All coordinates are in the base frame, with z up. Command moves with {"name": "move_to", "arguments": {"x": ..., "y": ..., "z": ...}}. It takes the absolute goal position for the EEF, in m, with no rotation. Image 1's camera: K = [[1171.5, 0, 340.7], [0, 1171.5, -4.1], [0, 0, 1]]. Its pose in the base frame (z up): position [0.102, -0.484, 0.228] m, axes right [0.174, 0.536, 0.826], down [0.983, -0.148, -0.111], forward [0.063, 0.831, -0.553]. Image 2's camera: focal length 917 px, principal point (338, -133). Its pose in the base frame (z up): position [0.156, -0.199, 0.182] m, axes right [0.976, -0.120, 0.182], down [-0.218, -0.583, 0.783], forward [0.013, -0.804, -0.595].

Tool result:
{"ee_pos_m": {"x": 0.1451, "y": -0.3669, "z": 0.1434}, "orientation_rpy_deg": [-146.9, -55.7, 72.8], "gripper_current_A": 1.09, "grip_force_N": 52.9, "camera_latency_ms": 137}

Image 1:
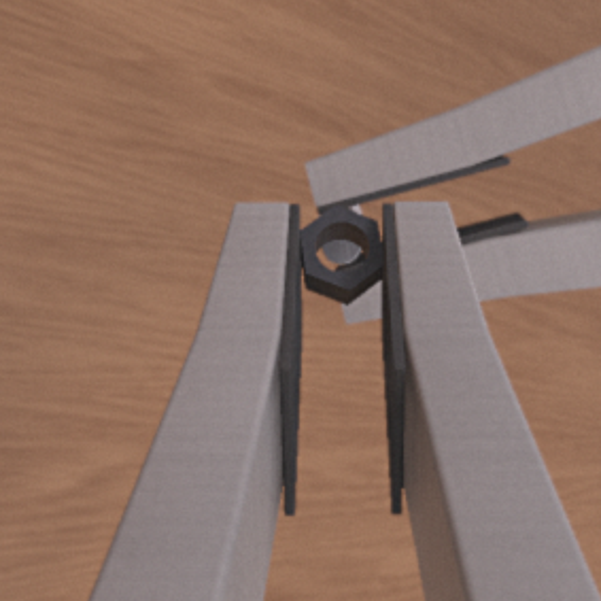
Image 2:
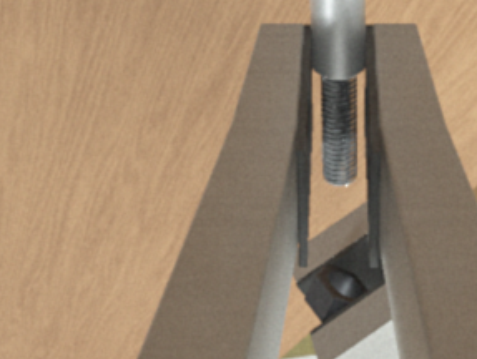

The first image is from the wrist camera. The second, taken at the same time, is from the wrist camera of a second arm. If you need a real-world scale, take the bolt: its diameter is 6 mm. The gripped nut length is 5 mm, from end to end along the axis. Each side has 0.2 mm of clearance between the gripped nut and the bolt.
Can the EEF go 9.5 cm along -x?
{"name": "move_to", "arguments": {"x": 0.0501, "y": -0.3669, "z": 0.1434}}
